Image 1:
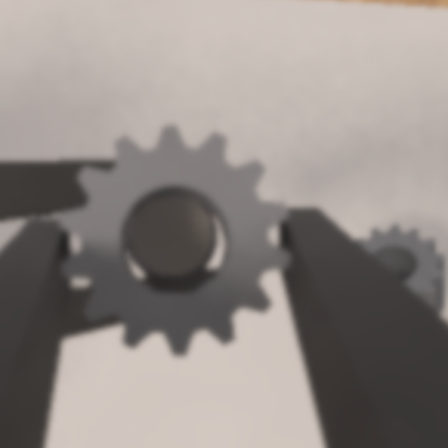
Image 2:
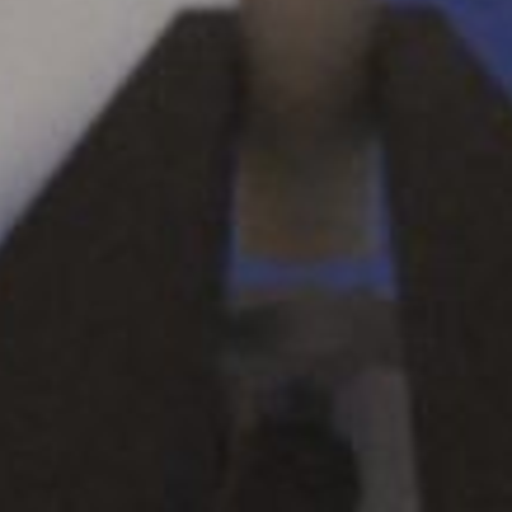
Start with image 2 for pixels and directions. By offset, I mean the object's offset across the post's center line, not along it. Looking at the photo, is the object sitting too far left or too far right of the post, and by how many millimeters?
Too far left, 1.6 mm
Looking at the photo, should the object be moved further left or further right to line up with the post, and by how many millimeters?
Further right, 1.6 mm
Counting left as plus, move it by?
-1.6 mm
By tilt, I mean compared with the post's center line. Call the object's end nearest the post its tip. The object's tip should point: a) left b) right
b
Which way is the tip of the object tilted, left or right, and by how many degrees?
Left, 2 degrees
